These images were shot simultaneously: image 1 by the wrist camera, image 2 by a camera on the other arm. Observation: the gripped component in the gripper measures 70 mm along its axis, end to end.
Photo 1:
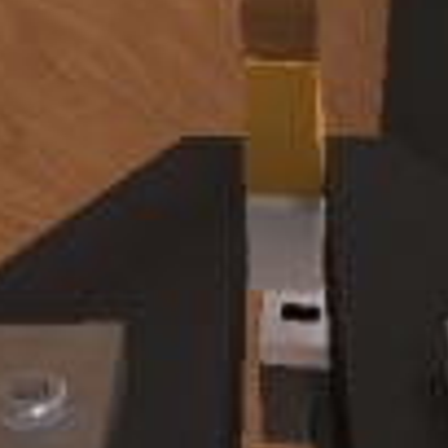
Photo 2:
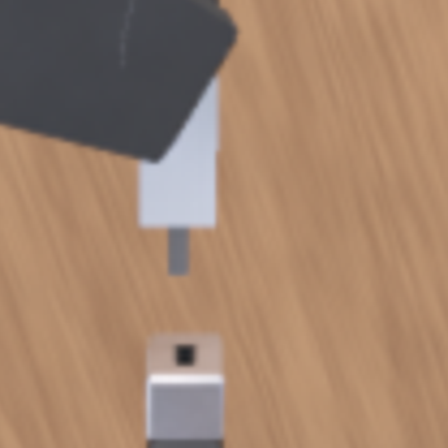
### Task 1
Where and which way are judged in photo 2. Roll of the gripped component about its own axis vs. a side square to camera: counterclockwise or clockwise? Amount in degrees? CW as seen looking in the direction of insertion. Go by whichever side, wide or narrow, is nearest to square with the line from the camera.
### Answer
Can't tell exactly from this view: probably between 9.0° clockwise and 35.0° counterclockwise. A closer look or another angle would help.

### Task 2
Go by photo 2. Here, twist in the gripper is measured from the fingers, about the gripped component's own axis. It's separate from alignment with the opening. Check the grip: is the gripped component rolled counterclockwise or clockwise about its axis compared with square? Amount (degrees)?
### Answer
Hard to tell from this view: probably between 24.0° clockwise and 4.0° counterclockwise. A closer look or another angle would help.

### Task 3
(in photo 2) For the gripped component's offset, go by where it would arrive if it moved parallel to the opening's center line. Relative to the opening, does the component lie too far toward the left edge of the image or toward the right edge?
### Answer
It lies too far toward the left edge.

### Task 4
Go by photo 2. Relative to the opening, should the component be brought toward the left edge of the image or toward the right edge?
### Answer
It should be brought toward the right edge.

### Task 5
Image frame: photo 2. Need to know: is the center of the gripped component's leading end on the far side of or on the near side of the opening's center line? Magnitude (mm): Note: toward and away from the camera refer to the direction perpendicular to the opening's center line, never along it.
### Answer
1.4 mm to the far side

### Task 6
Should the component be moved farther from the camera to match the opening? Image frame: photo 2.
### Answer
No

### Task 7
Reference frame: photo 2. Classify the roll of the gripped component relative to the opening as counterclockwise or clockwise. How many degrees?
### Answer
Can't tell exactly from this view: somewhere between 6.0° clockwise and 22.0° counterclockwise. A closer look or another angle would help.
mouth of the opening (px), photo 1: (300, 313)
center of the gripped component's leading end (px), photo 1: (287, 284)
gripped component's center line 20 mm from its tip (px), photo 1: (285, 194)
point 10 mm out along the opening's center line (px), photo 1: (300, 273)
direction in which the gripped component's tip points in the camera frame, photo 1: [0.01, 0.63, 0.77]
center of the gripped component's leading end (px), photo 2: (178, 266)
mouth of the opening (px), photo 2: (185, 354)
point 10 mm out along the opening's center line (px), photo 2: (185, 257)
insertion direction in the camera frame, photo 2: [0.00, 0.89, 0.45]
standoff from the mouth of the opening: 8.5 mm
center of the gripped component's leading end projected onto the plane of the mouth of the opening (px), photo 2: (178, 347)
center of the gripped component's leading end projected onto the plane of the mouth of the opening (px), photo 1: (288, 317)
